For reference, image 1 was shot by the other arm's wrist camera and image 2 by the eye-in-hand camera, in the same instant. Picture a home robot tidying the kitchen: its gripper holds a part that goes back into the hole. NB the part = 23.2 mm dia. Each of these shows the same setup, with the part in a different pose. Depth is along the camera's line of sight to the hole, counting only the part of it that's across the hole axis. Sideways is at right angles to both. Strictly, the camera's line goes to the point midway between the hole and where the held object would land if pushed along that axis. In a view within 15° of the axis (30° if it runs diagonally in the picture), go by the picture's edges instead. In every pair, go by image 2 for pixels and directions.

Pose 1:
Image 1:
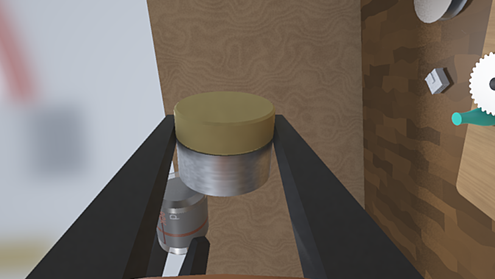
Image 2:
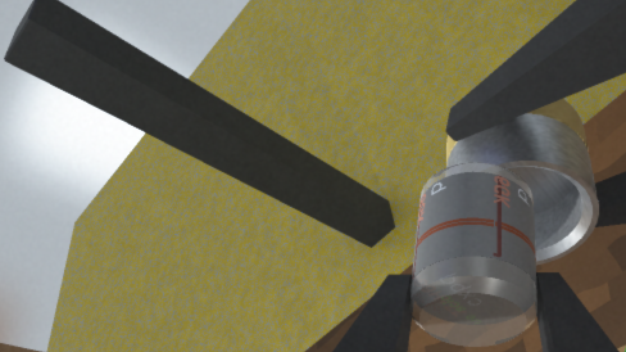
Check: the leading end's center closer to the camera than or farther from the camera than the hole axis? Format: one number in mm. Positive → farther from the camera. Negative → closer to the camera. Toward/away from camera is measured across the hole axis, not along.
-17
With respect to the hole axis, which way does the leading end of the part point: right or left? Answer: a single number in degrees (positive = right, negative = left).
2
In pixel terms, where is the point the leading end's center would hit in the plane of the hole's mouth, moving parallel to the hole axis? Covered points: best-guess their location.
x=476, y=169

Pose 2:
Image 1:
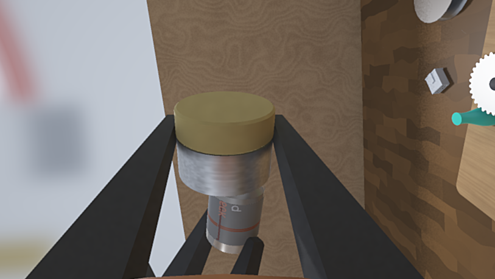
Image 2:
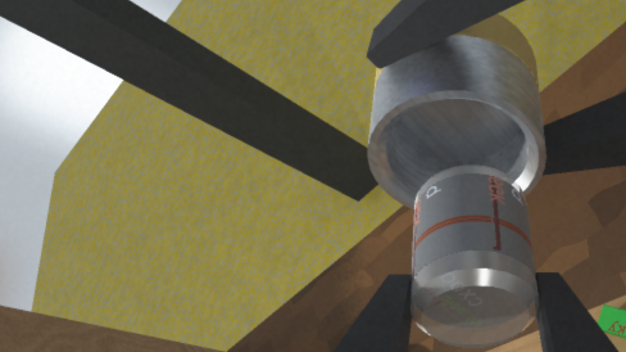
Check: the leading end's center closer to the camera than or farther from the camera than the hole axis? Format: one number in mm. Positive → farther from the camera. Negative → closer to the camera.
5
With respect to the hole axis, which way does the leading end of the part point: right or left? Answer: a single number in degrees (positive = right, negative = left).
-1
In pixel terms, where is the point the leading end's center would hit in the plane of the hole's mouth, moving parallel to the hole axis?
x=470, y=180

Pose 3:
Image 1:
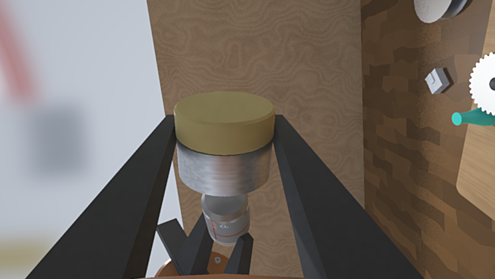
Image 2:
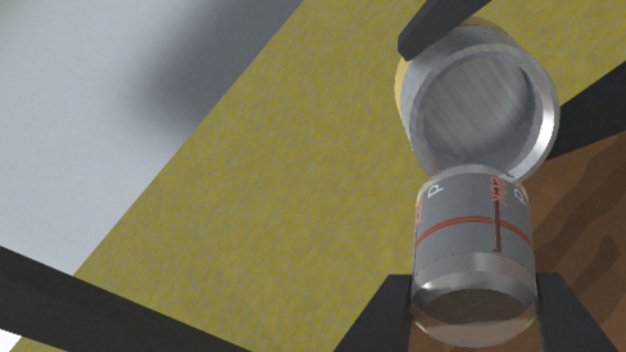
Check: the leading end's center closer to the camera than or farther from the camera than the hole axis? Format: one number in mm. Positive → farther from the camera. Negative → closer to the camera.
1
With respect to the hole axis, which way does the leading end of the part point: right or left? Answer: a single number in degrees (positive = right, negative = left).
18
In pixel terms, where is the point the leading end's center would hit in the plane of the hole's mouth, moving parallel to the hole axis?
x=450, y=154

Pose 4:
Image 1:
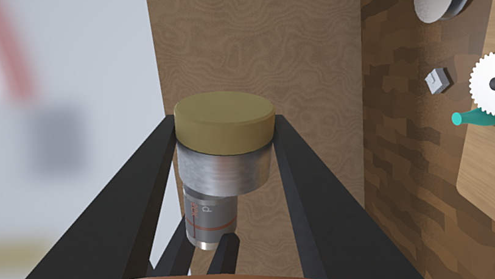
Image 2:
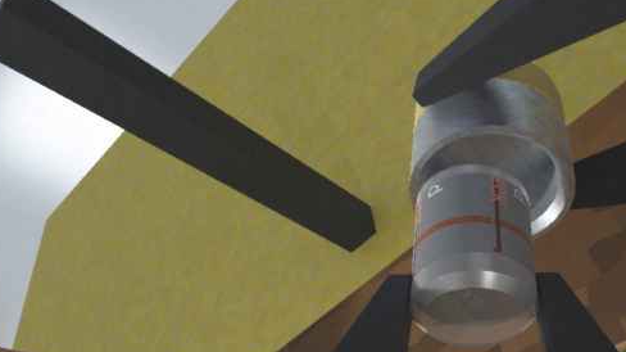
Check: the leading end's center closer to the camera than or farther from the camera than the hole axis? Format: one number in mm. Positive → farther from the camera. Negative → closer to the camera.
-4
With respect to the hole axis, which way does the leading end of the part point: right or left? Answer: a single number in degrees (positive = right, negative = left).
0
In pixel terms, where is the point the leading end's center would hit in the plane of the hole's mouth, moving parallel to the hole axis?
x=472, y=180
